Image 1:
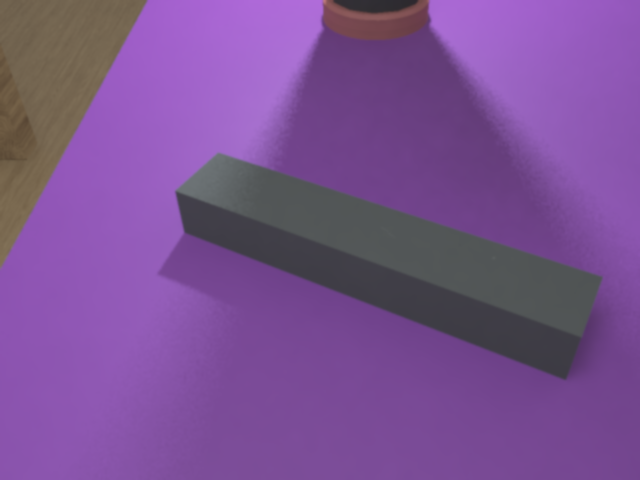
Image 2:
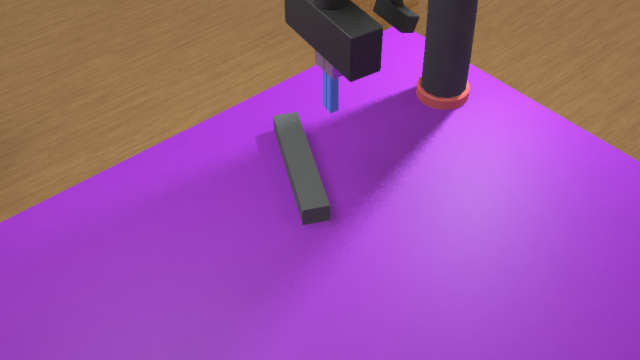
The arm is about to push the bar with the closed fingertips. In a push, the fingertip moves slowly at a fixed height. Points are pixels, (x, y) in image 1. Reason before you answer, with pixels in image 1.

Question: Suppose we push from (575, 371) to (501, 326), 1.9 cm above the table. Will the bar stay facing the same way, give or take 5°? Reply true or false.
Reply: Center of mass: (370, 252)
The line of the push goes through the center of mass.
That leaves almost no lever to turn it.
Answer: true
